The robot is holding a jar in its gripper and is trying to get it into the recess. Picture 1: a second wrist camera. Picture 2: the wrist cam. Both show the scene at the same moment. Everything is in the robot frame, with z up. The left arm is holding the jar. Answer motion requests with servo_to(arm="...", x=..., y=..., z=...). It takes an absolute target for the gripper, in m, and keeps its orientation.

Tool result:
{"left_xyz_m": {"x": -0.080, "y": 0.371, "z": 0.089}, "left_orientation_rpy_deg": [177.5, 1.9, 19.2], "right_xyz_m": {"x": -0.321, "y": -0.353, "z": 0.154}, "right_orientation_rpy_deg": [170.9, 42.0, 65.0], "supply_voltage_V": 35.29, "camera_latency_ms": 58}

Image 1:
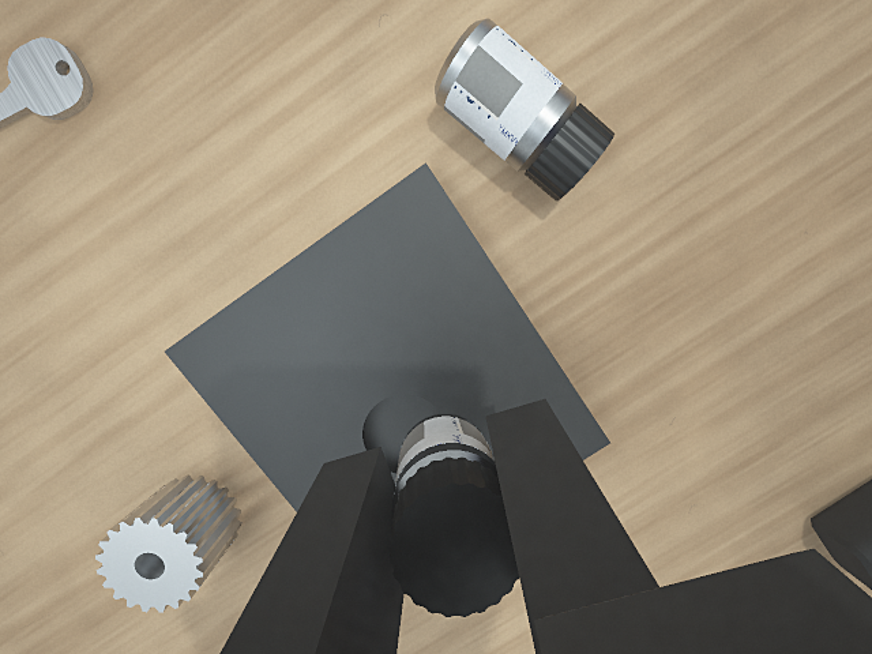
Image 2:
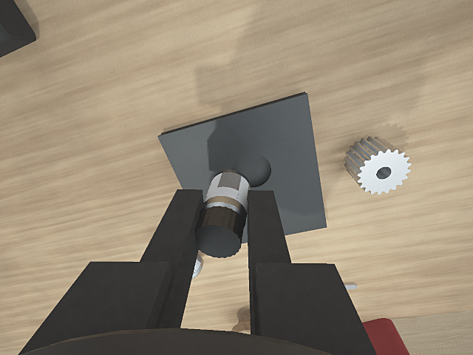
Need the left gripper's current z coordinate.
0.089
